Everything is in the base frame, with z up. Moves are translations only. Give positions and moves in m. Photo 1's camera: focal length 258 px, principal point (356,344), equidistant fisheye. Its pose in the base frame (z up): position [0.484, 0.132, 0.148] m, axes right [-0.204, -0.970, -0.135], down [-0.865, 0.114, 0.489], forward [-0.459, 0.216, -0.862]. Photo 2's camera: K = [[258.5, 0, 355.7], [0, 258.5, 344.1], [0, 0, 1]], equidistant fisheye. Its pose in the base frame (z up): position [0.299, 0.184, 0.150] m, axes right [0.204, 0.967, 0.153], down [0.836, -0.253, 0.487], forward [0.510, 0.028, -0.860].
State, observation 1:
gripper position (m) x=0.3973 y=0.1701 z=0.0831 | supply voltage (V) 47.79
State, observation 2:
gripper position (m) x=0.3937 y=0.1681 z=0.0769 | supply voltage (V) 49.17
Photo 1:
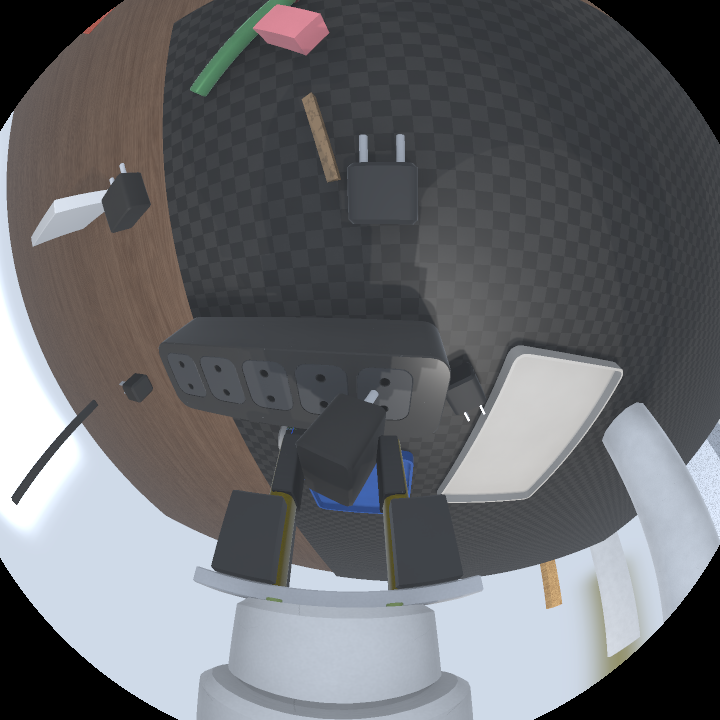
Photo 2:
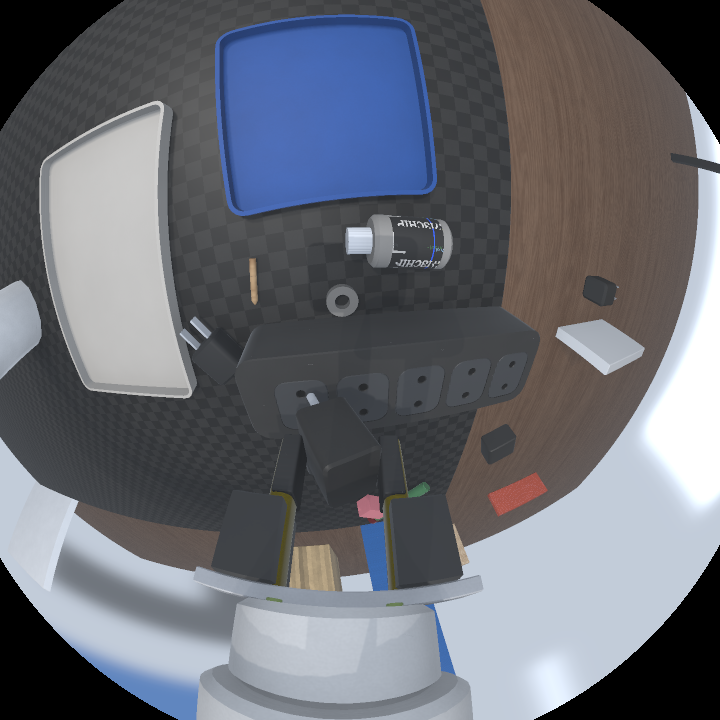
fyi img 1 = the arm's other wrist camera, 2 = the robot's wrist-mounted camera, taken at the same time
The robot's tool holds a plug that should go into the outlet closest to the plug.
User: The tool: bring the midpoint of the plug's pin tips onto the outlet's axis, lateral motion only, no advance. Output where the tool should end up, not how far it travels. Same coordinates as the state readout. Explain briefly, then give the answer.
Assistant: Now at x=0.3937 y=0.1681 z=0.0769
Move by x=0.0019 y=-0.0055 z=0.0000
x: 0.3937 + 0.0019 = 0.3956
y: 0.1681 - 0.0055 = 0.1626
z: 0.0769 + 0.0000 = 0.0769
=> x=0.3956 y=0.1626 z=0.0769
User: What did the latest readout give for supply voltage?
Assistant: 49.17 V
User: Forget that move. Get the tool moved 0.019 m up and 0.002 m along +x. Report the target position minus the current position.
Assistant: x=0.0020 y=0.0000 z=0.0190
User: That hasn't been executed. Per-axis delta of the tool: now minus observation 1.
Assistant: x=-0.0036 y=-0.0020 z=-0.0062
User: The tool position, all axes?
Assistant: x=0.3937 y=0.1681 z=0.0769
